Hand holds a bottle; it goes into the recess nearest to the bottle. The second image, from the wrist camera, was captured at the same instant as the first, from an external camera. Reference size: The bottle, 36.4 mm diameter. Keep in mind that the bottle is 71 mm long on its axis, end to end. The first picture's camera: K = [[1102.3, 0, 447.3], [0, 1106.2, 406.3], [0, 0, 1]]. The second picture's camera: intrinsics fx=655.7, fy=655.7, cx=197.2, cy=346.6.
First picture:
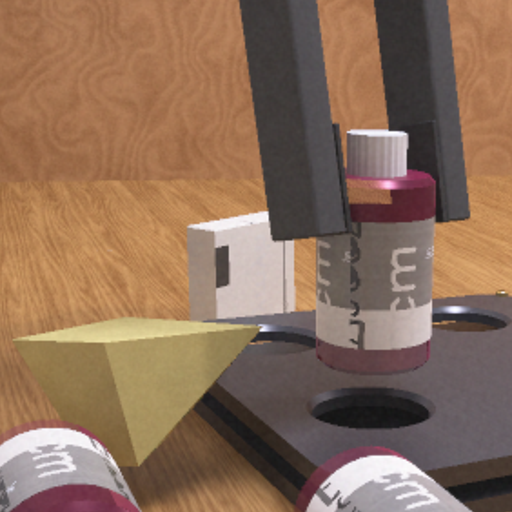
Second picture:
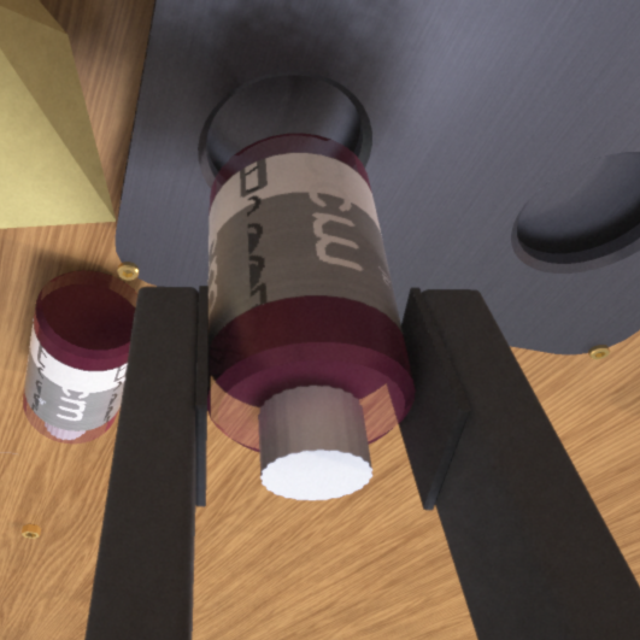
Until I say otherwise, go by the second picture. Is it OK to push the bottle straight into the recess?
Yes. It's lined up and straight, so slide it straight in.
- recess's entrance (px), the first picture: (371, 406)
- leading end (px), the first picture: (372, 360)
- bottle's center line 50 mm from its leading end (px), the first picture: (375, 203)
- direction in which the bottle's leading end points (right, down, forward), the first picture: [-0.04, 0.94, 0.33]
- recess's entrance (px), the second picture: (284, 152)
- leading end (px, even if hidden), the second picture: (288, 196)
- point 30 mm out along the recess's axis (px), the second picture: (292, 237)
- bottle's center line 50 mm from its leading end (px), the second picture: (305, 373)
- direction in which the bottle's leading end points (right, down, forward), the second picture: [0.02, -0.79, 0.61]
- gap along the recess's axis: 15.8 mm
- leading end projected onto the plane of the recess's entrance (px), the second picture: (284, 154)
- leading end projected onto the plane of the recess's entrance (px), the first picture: (372, 407)
